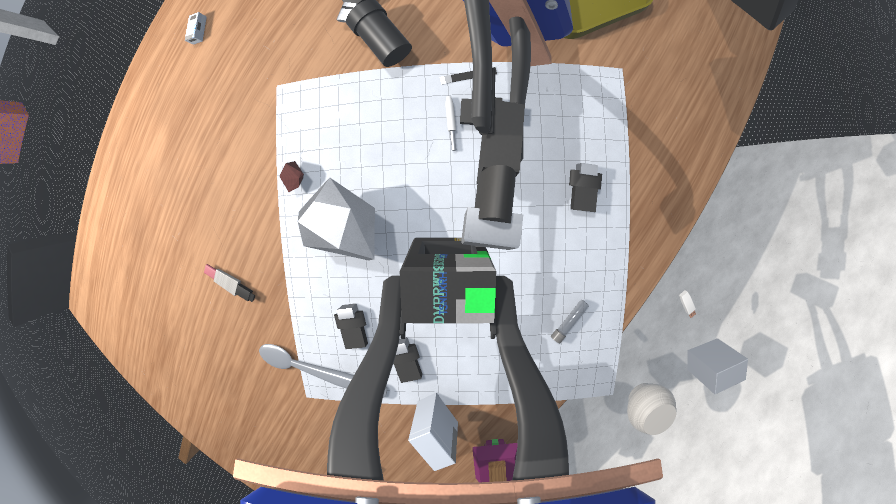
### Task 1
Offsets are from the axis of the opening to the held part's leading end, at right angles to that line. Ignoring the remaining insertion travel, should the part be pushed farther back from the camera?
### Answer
Yes.

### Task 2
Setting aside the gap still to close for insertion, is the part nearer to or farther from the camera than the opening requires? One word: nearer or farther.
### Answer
nearer

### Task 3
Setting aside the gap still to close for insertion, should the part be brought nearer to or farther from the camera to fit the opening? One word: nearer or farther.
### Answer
farther

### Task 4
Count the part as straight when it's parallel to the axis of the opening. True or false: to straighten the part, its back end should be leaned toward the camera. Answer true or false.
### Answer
true

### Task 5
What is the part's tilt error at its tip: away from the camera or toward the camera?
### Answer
The tip is off by 16.4° toward the camera.

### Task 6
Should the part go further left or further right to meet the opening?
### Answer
left

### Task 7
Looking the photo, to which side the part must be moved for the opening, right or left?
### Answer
Left

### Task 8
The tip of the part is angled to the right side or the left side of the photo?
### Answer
It is angled to the left side.

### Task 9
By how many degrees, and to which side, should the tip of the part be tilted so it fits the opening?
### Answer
6.3° to the right

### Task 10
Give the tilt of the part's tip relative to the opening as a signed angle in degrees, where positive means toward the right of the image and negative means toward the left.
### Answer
-6.3°
